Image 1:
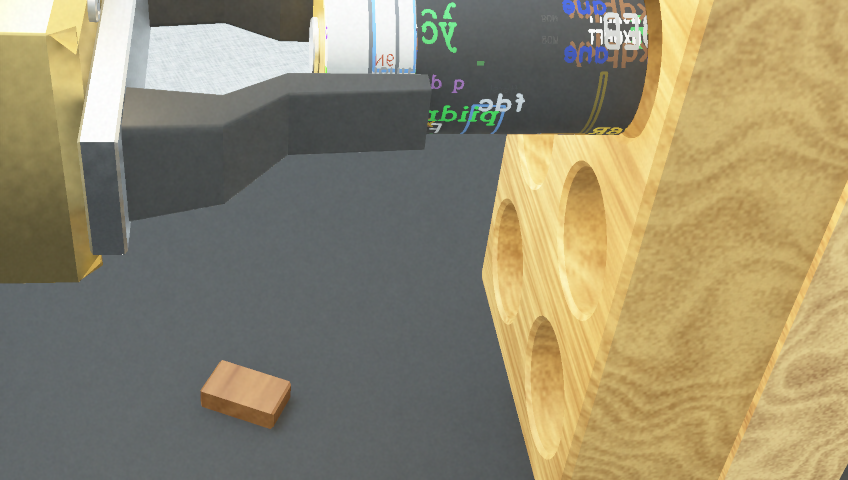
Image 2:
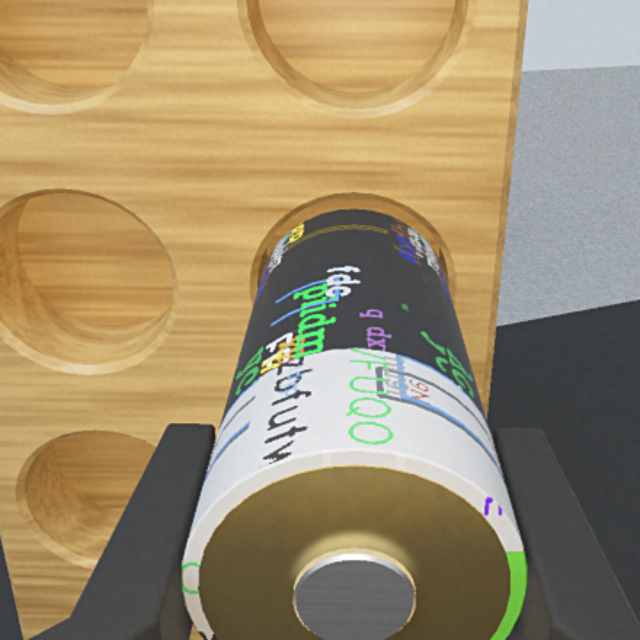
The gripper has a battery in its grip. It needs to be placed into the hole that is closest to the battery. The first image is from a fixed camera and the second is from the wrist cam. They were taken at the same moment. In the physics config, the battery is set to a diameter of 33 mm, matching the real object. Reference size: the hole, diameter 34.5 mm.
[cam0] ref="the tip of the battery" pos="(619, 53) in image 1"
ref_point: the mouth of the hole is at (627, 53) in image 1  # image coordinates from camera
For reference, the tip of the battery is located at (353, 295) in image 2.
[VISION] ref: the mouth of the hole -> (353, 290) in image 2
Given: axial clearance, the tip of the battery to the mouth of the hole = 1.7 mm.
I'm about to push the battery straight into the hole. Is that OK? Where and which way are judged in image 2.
Yes. It's lined up and straight, so guide it straight in.

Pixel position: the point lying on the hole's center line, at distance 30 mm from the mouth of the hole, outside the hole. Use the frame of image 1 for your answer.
(483, 49)

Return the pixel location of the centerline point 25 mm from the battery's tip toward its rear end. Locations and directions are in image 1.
(499, 51)

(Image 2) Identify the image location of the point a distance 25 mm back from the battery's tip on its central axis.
(353, 376)

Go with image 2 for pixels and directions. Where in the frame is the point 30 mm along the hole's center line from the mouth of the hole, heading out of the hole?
(352, 388)

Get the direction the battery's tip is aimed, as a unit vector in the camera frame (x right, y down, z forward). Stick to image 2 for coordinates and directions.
[0.00, -0.36, 0.93]

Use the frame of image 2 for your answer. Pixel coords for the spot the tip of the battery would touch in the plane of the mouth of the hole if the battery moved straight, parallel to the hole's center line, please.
(353, 291)

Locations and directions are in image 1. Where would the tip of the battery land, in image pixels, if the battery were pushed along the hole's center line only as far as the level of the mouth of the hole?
(627, 53)

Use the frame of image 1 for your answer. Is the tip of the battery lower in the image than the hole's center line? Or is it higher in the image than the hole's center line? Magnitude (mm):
0.2 mm lower

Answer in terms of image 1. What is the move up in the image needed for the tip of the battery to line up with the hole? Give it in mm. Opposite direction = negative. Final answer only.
0.2
